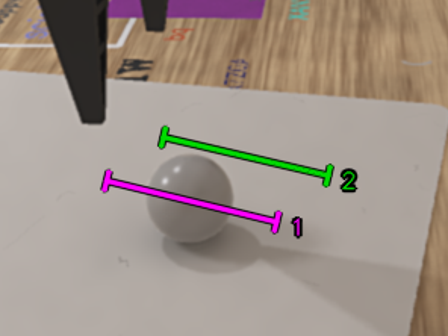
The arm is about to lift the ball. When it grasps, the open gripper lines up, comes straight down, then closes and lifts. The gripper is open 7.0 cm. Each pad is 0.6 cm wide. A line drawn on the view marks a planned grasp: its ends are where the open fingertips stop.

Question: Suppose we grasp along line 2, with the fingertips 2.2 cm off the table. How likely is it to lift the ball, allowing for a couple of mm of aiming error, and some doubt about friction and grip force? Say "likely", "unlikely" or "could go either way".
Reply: unlikely
